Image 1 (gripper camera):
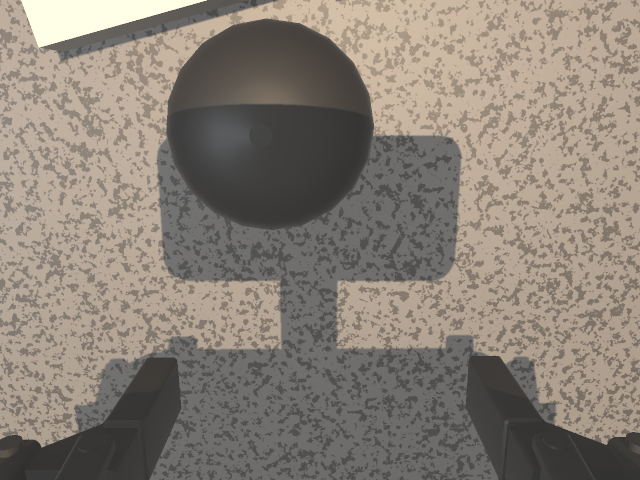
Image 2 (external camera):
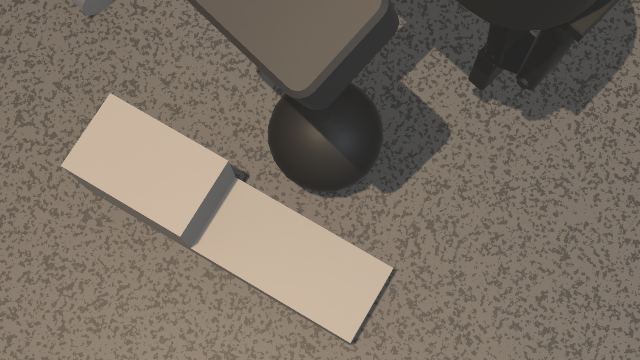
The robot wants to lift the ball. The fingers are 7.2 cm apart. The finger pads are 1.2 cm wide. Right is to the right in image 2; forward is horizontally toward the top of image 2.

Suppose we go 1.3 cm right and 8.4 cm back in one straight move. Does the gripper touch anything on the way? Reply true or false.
true
